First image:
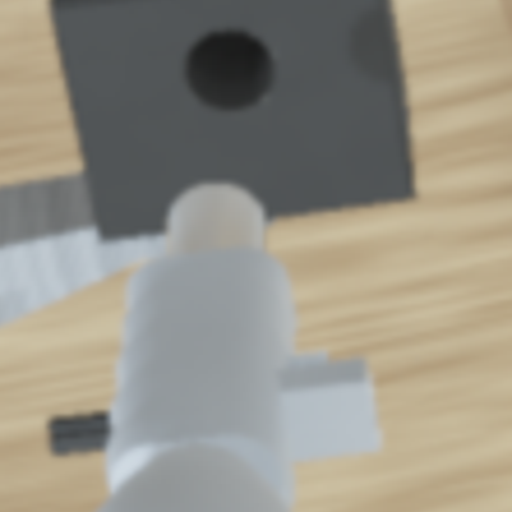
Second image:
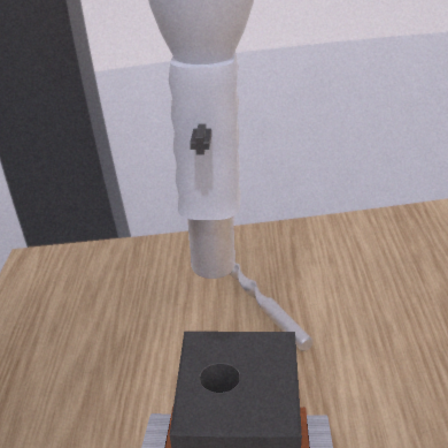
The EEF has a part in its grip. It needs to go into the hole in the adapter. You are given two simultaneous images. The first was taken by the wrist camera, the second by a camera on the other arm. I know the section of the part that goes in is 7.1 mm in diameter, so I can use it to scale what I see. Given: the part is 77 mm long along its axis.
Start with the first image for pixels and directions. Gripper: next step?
It's lined up and straight, so slide it straight in.
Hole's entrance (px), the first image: [229, 71]
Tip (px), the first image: [217, 224]
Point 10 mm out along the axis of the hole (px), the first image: [226, 125]
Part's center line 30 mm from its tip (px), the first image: [202, 454]
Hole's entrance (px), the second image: [219, 377]
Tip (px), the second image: [213, 266]
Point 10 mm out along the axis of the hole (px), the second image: [217, 338]
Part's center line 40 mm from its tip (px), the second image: [202, 18]
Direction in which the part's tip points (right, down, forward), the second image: [0.00, 0.89, 0.45]
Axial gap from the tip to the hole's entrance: 26.2 mm
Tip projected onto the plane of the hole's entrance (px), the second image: [219, 377]
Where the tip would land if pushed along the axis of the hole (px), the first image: [228, 71]
